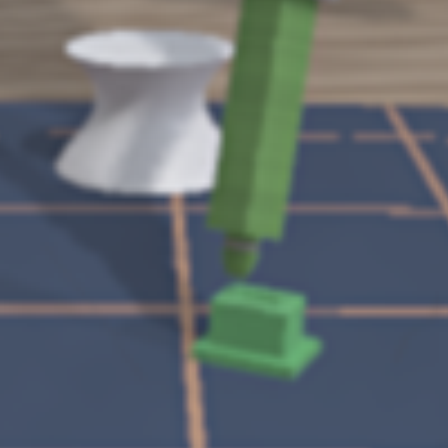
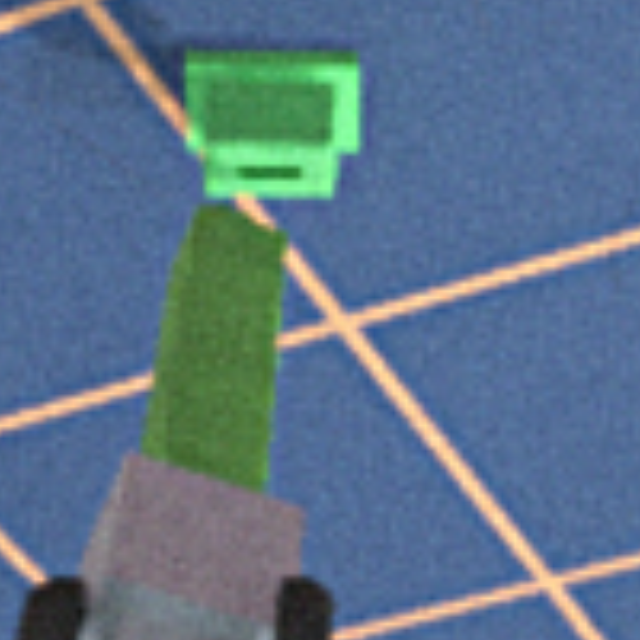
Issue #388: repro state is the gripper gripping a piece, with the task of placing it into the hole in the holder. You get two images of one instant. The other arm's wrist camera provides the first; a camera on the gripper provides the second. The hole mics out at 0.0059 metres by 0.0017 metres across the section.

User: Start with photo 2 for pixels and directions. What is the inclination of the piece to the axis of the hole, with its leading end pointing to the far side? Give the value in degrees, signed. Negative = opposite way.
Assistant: 19

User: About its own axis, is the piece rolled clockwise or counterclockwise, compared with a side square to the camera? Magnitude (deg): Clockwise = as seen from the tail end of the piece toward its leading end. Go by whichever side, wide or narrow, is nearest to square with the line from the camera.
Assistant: Can't tell exactly from this view: probably between 43 degrees clockwise and 9 degrees clockwise. I'd look again from closer, or from another side.

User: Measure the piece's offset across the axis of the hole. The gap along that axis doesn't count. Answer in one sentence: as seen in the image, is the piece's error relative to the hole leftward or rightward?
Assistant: Its error is leftward.

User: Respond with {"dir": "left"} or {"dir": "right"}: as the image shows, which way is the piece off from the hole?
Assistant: {"dir": "left"}

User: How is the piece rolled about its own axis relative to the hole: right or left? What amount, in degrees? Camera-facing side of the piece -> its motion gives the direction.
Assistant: Unclear from this view: probably between 5 degrees right and 39 degrees right. A closer look or another angle would help.

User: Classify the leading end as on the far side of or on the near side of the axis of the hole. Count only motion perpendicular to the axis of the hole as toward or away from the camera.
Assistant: far side

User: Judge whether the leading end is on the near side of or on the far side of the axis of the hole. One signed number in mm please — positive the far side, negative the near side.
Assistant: 1.9
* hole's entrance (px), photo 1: [258, 296]
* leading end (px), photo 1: [235, 277]
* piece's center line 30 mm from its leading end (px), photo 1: [270, 61]
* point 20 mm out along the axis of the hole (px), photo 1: [262, 157]
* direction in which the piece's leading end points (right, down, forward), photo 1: [-0.15, 0.97, 0.17]
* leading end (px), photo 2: [233, 212]
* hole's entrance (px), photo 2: [267, 172]
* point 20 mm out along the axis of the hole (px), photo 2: [251, 372]
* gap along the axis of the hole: 2.9 mm
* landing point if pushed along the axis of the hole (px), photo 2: [236, 185]
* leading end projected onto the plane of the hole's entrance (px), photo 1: [235, 297]
